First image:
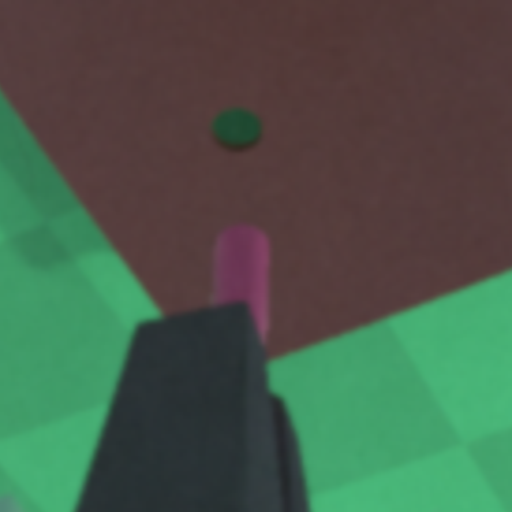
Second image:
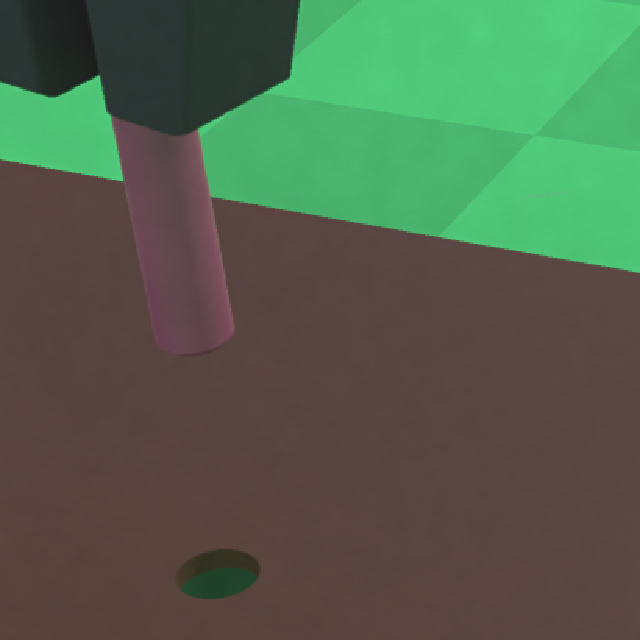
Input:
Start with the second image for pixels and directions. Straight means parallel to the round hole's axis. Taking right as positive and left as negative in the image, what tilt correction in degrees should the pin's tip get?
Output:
-2°

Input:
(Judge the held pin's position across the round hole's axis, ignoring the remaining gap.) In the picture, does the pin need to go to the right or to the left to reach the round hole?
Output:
It needs to go to the left.

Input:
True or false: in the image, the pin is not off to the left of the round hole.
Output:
True
